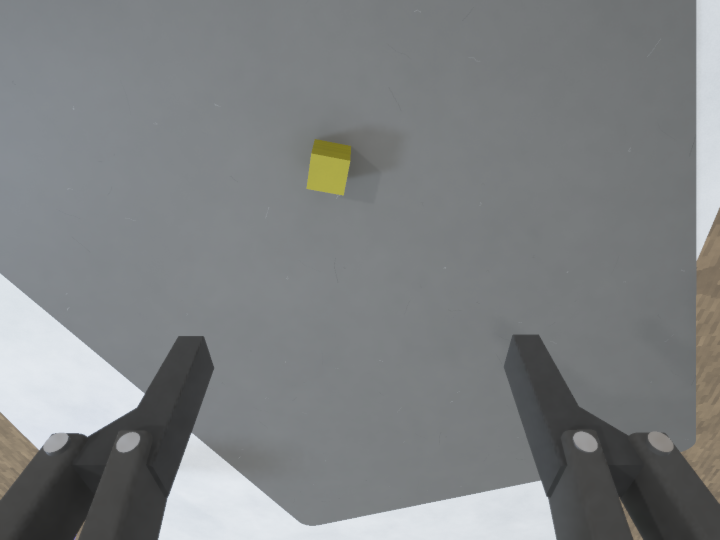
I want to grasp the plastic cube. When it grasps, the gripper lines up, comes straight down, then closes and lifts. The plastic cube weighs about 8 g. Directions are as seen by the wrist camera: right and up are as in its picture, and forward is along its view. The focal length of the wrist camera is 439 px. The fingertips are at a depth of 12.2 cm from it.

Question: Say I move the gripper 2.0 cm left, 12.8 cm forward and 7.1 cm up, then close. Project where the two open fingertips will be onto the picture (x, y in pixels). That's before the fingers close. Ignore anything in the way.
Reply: (251, 186) and (396, 185)

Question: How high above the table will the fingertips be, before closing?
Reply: 1.1 cm

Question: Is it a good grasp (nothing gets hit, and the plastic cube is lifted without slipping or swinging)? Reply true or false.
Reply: true
